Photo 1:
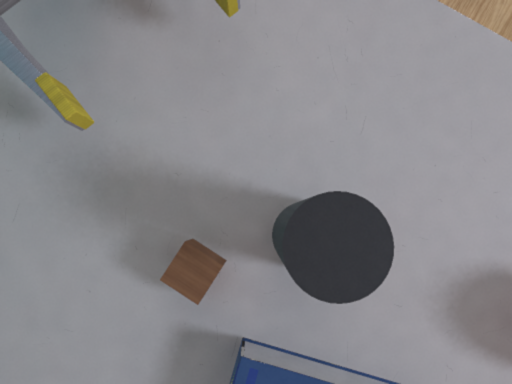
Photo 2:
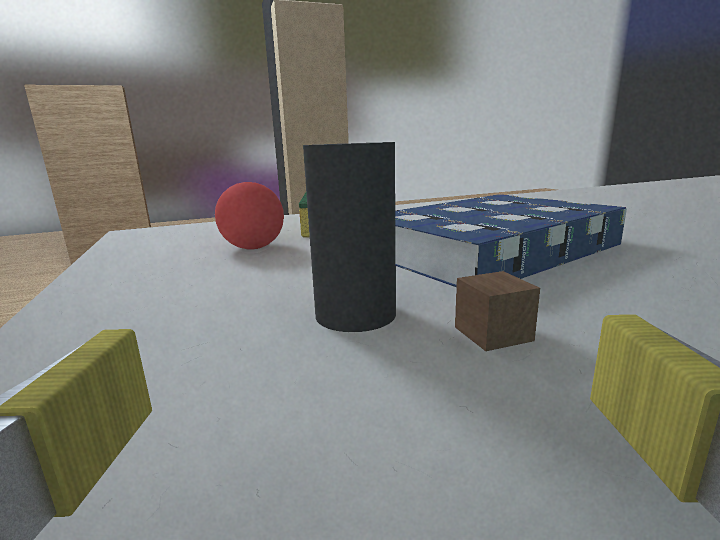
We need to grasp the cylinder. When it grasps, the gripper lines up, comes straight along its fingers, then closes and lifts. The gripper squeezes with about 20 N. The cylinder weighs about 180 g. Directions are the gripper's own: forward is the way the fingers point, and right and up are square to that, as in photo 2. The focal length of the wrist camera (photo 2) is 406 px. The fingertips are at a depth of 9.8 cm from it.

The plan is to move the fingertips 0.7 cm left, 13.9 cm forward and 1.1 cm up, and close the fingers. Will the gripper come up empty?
No.

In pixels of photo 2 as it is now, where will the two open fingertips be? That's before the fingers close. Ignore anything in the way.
(253, 219) and (448, 213)

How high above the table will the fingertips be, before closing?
6.2 cm
